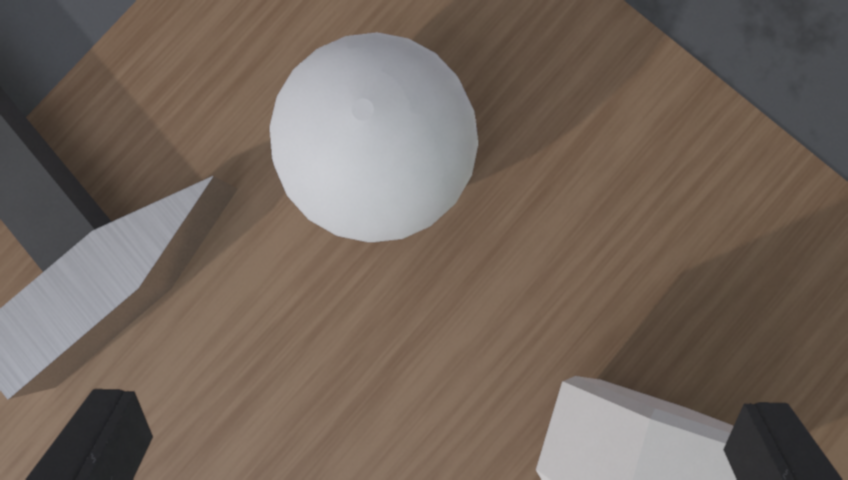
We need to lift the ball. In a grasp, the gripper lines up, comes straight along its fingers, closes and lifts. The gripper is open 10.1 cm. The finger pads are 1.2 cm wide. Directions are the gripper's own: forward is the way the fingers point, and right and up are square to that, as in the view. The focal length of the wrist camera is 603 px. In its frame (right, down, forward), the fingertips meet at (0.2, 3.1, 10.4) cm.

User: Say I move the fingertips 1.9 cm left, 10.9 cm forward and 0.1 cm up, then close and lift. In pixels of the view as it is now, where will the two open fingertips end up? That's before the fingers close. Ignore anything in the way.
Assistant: (224, 138) and (539, 141)

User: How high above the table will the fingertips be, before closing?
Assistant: 4.7 cm

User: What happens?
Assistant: It's held firmly, and lifts cleanly.

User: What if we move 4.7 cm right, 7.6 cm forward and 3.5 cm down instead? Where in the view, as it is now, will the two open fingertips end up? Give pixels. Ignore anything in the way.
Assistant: (427, 291) and (758, 296)

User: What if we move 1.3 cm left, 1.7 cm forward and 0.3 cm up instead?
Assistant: (111, 331) and (633, 341)

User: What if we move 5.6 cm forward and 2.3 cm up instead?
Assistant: (218, 147) and (663, 152)
